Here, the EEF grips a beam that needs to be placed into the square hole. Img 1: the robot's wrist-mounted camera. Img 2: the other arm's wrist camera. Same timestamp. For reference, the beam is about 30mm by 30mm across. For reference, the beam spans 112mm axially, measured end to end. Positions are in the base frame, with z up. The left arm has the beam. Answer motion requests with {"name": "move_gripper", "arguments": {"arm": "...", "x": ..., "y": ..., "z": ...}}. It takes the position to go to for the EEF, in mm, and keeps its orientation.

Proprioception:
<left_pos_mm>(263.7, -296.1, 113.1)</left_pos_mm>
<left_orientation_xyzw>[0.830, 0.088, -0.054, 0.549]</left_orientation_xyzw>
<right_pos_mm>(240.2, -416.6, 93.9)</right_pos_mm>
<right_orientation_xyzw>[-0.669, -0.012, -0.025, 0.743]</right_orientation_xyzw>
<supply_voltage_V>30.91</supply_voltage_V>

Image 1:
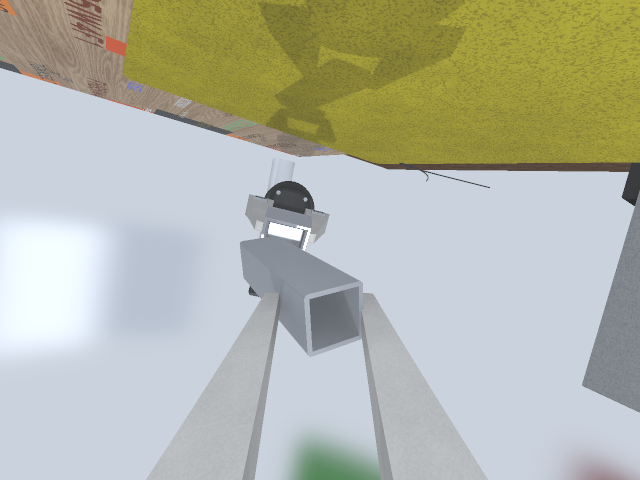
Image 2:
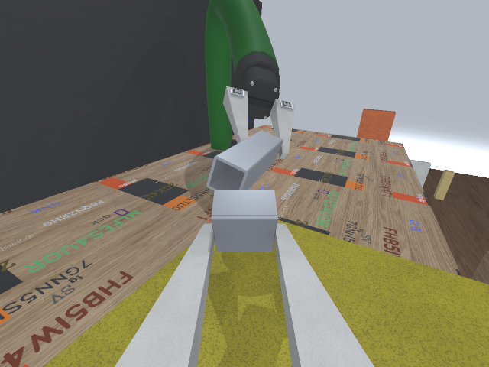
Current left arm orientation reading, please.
[0.830, 0.088, -0.054, 0.549]
